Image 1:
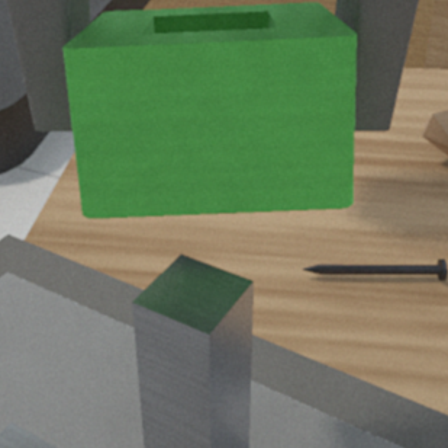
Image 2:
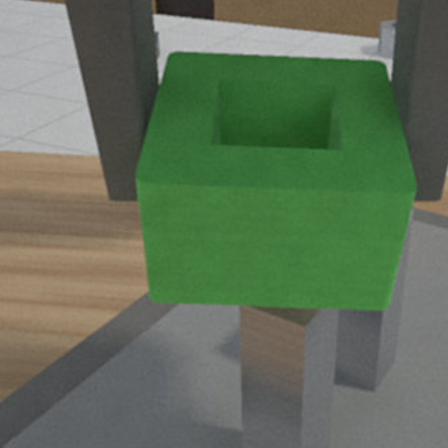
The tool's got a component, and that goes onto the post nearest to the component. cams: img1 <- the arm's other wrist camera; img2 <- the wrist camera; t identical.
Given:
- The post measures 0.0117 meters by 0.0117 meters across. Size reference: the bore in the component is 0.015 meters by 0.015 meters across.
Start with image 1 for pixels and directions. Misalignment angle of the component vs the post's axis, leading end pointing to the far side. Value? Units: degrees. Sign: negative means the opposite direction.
-11.9

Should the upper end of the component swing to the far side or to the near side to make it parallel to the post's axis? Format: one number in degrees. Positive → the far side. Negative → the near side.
-11.9

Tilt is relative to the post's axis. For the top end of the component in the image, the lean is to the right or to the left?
left

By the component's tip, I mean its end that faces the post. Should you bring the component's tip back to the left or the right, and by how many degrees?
The left, 2.0°

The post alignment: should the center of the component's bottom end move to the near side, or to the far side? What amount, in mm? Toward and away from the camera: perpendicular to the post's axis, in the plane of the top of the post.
5.6 mm to the near side

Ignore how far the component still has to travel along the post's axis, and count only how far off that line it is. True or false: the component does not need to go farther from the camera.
True

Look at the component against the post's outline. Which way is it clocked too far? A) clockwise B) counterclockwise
B
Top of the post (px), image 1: (194, 291)
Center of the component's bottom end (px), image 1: (217, 169)
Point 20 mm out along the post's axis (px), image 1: (190, 161)
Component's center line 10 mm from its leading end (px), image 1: (213, 92)
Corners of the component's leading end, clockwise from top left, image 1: (116, 139), (318, 131), (355, 209), (79, 220)
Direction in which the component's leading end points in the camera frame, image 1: [0.05, 0.95, 0.32]
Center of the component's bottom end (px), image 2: (270, 228)
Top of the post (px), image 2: (290, 295)
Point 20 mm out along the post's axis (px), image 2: (292, 181)
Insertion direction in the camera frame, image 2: [-0.01, 0.87, 0.49]
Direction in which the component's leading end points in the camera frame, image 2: [-0.05, 0.75, 0.66]
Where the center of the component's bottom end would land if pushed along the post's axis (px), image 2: (270, 317)
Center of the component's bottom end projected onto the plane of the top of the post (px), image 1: (217, 264)

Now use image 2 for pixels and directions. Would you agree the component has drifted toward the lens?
Yes

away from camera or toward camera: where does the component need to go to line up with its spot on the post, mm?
away from camera, 5.7 mm
